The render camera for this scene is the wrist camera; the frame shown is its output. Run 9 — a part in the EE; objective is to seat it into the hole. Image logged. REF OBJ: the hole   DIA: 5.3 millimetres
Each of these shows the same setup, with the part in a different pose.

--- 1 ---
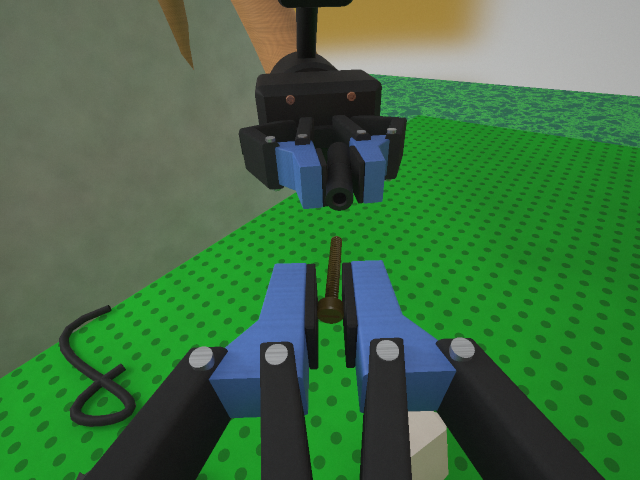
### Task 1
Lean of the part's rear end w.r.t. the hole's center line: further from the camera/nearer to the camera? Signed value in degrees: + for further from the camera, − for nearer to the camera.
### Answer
0

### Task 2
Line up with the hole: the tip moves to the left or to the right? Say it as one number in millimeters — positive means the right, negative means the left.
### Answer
1.2

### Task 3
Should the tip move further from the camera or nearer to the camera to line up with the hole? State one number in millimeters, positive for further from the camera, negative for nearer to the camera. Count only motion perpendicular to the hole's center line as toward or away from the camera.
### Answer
0.2

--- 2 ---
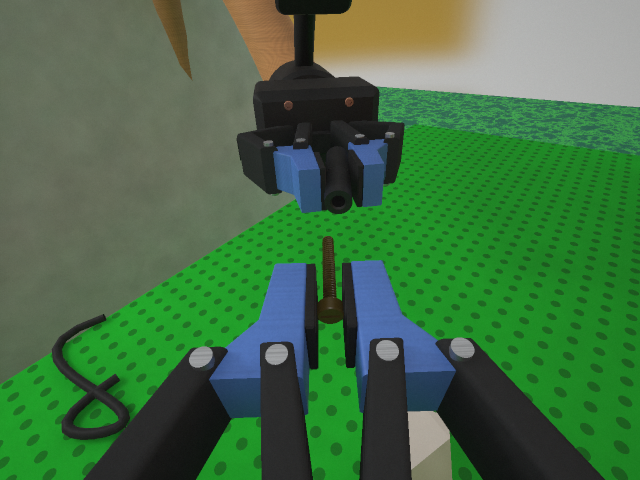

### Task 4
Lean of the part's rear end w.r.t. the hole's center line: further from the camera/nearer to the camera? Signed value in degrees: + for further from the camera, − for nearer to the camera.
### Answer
2

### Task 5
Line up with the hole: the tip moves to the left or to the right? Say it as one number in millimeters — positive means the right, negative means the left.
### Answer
4.0

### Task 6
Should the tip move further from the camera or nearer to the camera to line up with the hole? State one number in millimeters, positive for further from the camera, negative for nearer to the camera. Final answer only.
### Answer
-0.2

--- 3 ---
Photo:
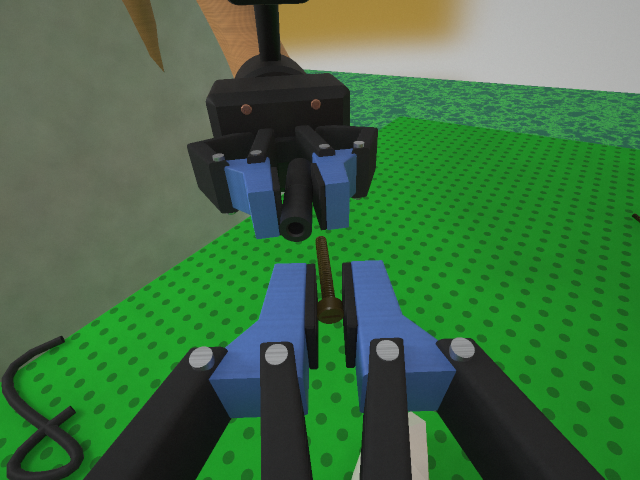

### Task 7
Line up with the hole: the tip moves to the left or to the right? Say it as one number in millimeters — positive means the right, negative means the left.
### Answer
-8.7

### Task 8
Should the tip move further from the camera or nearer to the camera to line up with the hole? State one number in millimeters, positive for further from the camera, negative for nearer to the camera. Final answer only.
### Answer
-2.2

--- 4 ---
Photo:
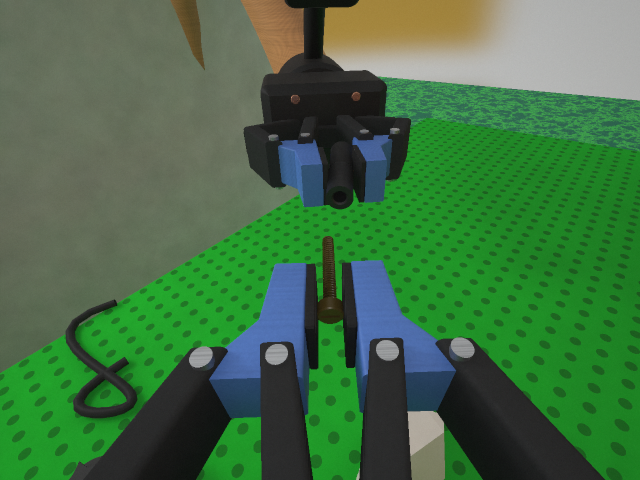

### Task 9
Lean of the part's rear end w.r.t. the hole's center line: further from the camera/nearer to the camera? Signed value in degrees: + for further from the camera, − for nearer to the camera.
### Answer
0

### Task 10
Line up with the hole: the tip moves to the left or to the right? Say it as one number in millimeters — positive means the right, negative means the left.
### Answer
3.5

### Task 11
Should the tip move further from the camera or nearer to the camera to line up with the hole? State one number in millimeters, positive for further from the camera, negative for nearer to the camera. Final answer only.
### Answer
-0.2

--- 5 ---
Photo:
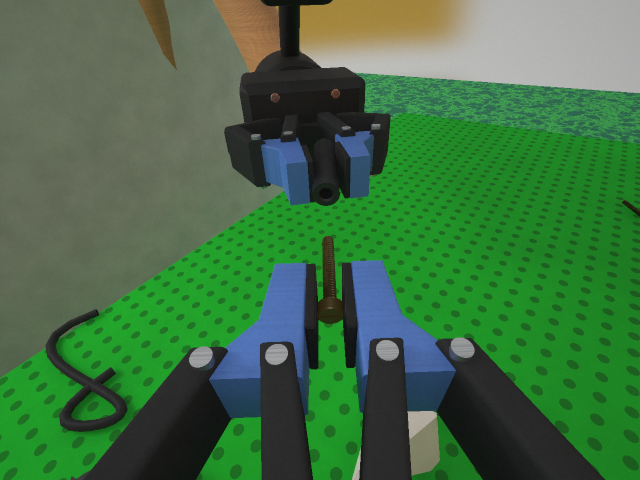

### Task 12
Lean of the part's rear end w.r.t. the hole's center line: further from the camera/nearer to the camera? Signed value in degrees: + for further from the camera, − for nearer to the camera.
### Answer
0

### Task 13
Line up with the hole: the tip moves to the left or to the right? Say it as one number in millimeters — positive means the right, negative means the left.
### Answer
0.0

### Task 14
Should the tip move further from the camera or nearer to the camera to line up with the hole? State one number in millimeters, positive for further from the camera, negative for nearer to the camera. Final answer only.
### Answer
0.0

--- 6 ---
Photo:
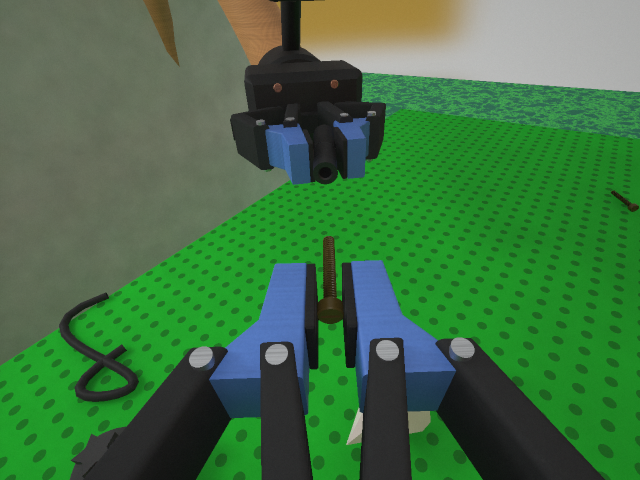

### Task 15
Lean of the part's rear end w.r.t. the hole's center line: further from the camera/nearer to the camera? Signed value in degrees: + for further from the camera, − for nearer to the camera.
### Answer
0

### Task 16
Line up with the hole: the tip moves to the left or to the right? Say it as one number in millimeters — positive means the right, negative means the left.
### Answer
-0.3

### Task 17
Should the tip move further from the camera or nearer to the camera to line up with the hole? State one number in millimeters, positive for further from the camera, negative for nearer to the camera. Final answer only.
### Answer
-0.2

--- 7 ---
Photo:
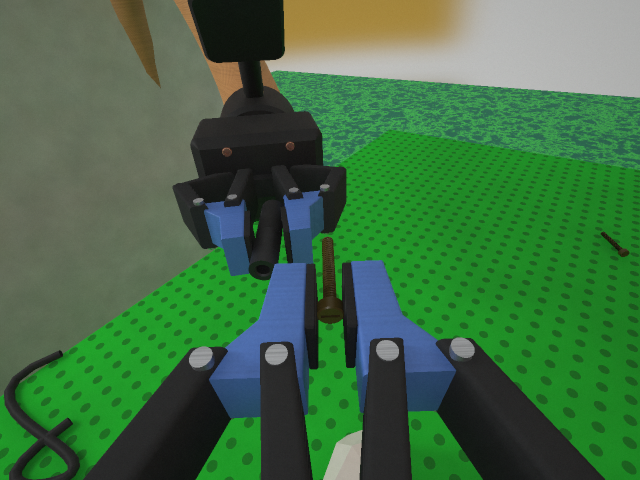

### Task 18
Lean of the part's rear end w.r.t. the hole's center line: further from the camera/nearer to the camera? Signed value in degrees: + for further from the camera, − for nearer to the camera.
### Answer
-1

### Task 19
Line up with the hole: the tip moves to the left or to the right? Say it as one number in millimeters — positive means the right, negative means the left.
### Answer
-22.8

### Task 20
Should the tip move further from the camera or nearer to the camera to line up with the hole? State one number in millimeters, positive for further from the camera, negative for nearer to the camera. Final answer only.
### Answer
22.9

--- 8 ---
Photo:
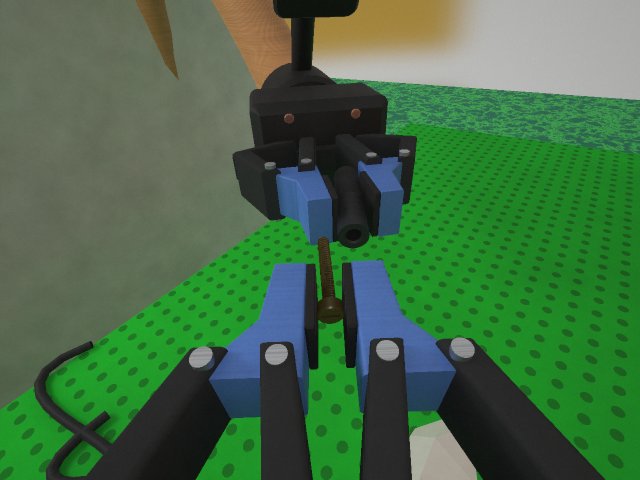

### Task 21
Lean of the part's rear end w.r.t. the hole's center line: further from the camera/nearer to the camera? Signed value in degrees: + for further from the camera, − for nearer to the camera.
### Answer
0

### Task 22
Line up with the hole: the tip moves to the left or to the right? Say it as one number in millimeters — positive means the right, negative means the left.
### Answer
10.8

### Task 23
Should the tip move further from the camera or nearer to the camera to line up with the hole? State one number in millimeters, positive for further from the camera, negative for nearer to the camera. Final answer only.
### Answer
1.2
